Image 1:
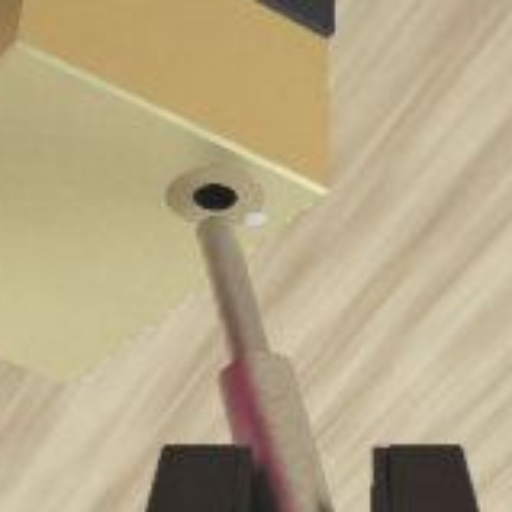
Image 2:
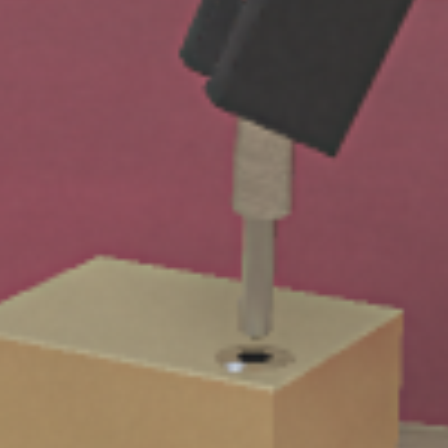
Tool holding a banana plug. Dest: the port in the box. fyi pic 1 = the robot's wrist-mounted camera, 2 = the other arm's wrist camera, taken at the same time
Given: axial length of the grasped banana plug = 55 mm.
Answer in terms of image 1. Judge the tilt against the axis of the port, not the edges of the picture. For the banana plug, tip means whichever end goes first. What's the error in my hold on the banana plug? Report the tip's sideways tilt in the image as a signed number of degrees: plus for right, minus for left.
-14°
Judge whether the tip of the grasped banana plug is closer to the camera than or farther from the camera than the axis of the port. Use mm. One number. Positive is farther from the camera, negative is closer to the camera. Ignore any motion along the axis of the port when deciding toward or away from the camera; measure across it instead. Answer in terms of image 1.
0.0
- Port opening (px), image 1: (215, 197)
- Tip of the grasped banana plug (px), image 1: (214, 224)
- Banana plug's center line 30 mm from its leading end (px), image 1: (285, 484)
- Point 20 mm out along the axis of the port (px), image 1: (208, 366)
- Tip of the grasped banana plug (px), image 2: (255, 331)
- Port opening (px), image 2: (254, 357)
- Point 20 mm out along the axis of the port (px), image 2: (256, 202)
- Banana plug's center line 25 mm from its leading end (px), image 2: (264, 152)
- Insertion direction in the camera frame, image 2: [-0.02, 0.90, 0.44]
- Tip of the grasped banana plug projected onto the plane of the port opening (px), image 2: (254, 357)
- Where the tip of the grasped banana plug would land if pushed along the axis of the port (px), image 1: (215, 197)
